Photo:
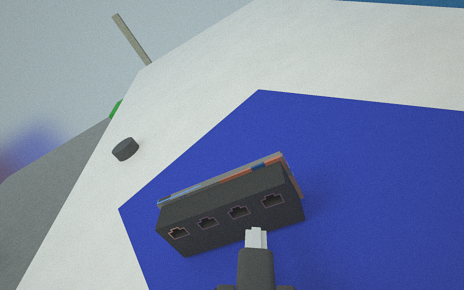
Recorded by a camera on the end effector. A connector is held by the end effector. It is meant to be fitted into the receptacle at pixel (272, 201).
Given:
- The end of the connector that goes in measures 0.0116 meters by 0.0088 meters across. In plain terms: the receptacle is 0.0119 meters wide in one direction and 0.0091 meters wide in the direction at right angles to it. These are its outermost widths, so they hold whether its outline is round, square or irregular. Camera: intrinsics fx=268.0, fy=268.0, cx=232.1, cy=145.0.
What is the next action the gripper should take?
Tilt the connector's rear end 3° right and 9° away from the camera, pivoting on its tip. Roll it 28° counterclockwise, as seen from its rear end. Move the connector 12.2 mm right and 5.4 mm toward the camera. Then push it straight in.
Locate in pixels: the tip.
(255, 234)
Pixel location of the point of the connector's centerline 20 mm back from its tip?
(255, 263)
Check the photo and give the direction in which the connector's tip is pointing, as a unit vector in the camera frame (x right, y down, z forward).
[0.08, -0.44, 0.89]
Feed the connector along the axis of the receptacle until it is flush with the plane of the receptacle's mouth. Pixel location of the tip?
(253, 208)
